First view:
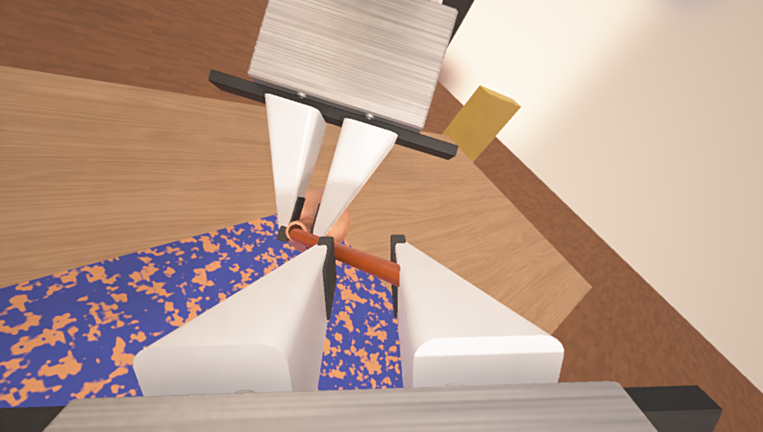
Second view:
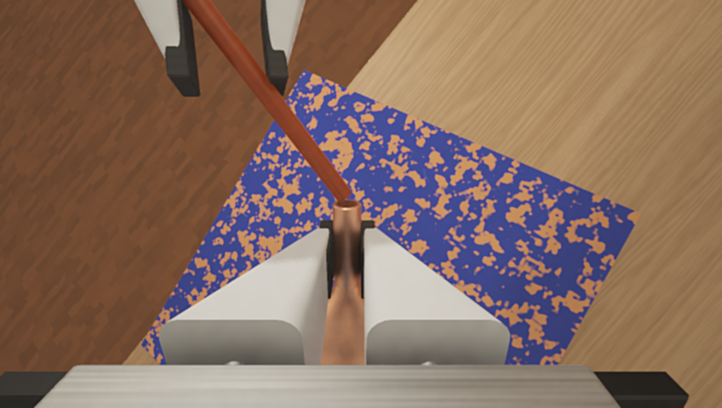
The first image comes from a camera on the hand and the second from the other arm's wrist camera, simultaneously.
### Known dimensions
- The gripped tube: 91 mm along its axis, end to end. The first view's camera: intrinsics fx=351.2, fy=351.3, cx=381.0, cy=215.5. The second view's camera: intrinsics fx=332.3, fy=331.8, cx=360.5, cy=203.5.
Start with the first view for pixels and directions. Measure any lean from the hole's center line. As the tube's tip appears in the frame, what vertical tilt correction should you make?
Tip tilted down
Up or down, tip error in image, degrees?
Up 3.0°
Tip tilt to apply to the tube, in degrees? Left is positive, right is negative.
-34.3°
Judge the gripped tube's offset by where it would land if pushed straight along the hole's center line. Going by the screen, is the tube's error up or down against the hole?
The error is down on the screen.
